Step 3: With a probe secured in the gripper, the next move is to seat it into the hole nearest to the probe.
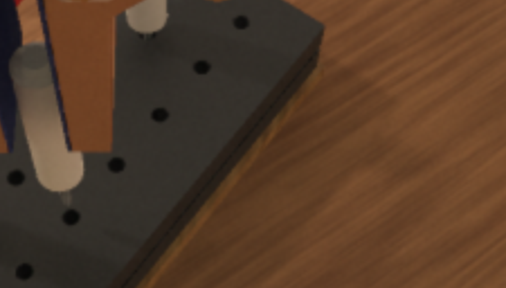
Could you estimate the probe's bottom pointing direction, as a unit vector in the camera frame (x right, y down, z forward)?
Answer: [0.00, 0.39, 0.92]

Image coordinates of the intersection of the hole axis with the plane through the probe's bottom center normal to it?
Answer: (67, 203)

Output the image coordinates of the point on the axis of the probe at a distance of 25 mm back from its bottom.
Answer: (54, 142)

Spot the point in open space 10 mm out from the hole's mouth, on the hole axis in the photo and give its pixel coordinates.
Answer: (65, 194)

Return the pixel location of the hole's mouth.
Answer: (71, 216)

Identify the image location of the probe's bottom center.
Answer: (68, 206)

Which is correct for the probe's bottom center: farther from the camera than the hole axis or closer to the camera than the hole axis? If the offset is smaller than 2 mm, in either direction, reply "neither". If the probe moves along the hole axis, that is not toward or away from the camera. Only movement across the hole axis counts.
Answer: neither

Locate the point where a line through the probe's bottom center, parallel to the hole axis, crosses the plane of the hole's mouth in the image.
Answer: (71, 219)

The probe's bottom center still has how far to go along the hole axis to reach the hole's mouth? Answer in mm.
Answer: 6.2 mm

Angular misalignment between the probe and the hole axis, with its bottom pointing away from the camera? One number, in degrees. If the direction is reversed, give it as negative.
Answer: 0

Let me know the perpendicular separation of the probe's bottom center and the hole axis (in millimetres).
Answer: 0.7
